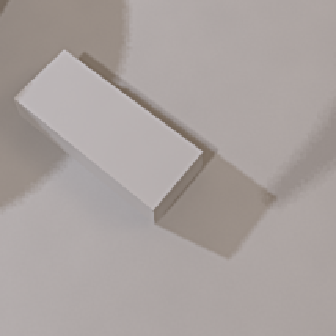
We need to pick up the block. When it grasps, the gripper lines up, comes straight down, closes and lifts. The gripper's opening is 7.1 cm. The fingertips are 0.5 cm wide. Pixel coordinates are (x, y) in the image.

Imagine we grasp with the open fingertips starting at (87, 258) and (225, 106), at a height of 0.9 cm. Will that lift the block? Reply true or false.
true
